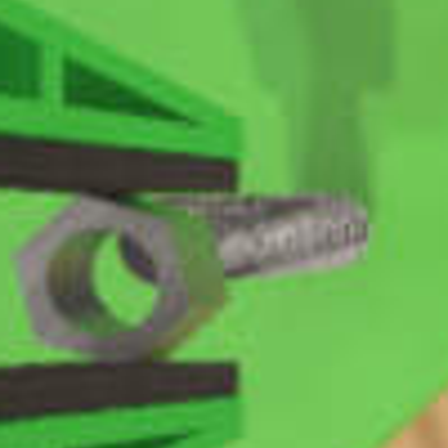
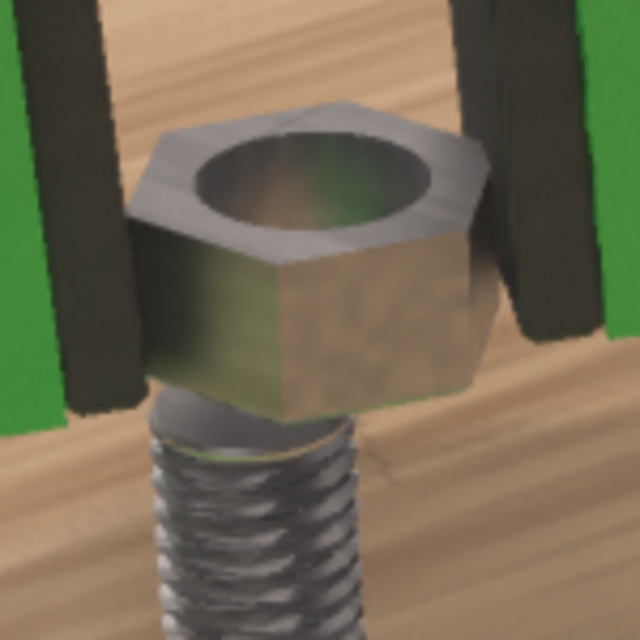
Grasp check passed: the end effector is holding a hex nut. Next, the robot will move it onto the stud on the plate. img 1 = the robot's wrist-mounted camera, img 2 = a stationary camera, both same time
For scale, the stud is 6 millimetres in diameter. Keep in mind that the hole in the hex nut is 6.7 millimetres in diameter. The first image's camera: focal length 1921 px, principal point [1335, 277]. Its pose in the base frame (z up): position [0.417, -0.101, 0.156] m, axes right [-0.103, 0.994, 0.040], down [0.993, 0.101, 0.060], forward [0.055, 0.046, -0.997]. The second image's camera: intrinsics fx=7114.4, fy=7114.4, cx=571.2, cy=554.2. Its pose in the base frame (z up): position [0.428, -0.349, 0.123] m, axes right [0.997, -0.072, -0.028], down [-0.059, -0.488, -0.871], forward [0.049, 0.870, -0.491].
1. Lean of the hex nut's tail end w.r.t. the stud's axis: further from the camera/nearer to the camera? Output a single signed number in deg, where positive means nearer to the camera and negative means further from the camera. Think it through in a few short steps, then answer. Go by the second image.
If it were straight, the hex nut would be seen about 62° from end-on
It's seen about 64° from end-on
Its tail end leans 64 - 62 = 2° further from the camera, so its leading end points nearer to the camera
Answer: -2
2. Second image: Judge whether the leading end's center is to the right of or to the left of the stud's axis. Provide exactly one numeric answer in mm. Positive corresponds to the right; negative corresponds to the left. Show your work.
Leading end at [318, 345], stud at [250, 402]
Gap along the axis ≈ 1.6 mm
Pushed straight on, it lands at [320, 395]
Its miss has a component of 70.3 px to the right
Scale that way ≈ 35.39 px/mm
Offset = 70.3 / 35.39 = 2.0 mm
Answer: 2.0
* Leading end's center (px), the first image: [147, 275]
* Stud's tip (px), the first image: [160, 243]
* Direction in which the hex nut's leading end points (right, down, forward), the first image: [-0.07, -0.08, 0.99]
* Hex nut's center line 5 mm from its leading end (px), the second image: [312, 183]
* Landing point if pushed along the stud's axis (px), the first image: [161, 274]
